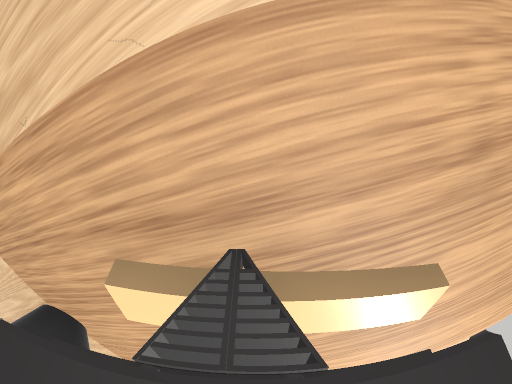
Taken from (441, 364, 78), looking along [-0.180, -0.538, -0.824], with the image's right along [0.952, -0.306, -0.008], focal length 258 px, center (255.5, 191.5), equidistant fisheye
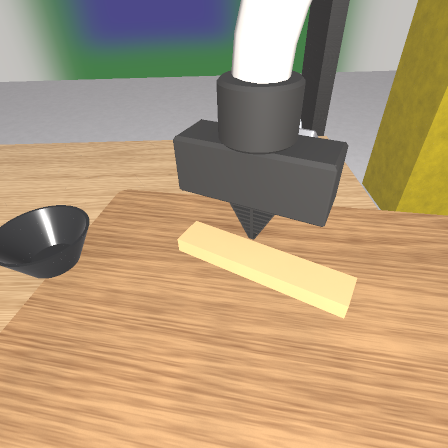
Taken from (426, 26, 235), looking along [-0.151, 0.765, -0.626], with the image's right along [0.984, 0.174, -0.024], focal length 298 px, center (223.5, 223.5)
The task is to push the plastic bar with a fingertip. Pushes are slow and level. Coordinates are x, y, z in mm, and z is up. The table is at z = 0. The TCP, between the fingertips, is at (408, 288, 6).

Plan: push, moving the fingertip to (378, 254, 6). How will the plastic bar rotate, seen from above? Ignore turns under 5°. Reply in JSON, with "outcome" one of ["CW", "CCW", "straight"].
{"outcome": "CCW"}
